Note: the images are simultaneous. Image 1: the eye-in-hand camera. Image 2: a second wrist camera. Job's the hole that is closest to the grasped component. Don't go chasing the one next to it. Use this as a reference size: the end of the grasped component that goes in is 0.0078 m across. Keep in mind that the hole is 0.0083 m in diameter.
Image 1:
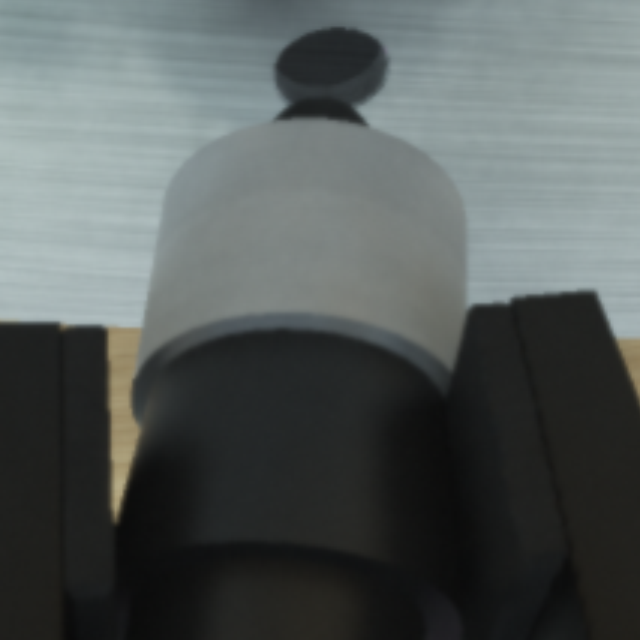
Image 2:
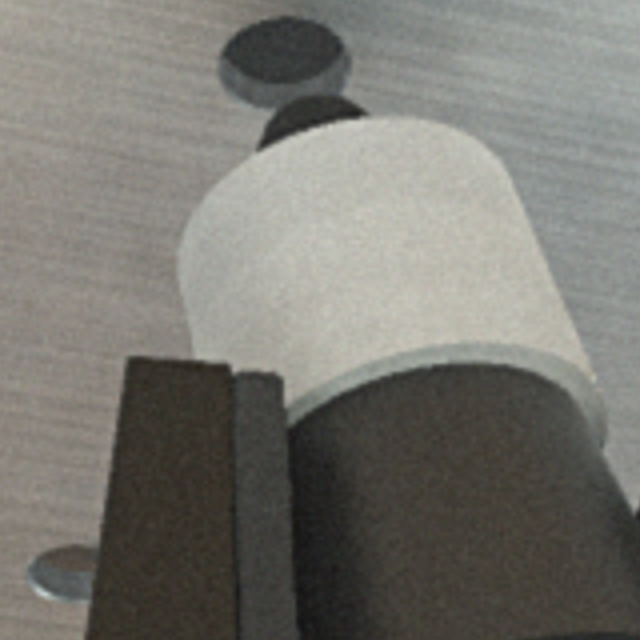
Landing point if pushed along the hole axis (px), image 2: [307, 68]
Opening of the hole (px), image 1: [331, 72]
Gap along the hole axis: 5.6 mm
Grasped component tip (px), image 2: [312, 130]
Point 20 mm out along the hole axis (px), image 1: [370, 288]
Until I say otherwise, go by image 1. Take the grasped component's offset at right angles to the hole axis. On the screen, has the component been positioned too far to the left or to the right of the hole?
It has been positioned too far to the left.
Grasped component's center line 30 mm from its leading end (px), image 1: [290, 499]
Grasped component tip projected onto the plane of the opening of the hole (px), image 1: [311, 74]
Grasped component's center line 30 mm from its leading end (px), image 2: [454, 577]
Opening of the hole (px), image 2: [284, 67]
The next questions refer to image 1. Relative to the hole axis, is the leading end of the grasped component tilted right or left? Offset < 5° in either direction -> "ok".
Right
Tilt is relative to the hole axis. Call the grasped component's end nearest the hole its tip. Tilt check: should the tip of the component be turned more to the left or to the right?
left
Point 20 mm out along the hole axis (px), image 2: [301, 316]
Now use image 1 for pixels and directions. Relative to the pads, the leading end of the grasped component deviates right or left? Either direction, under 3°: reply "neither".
Right
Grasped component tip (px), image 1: [320, 129]
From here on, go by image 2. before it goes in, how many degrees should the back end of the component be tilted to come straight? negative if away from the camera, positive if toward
+2°
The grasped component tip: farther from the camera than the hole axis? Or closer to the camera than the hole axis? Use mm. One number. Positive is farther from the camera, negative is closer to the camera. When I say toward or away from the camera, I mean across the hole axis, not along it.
0.2
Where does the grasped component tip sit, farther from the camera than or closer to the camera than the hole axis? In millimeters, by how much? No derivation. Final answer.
Farther, 0.2 mm
